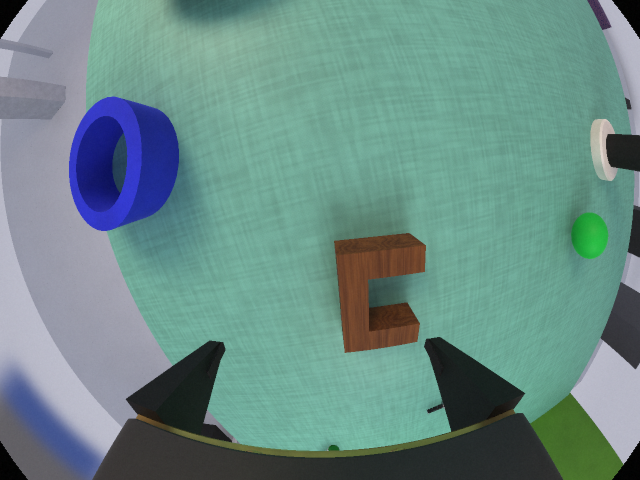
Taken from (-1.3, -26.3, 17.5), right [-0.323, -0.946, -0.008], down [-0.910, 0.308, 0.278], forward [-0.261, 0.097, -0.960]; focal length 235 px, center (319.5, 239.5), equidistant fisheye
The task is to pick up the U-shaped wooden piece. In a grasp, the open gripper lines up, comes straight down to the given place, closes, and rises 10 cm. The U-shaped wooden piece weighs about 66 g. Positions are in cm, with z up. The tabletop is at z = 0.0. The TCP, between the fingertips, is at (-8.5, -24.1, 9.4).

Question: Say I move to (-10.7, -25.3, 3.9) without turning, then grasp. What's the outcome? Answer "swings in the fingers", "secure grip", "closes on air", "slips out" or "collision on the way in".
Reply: closes on air
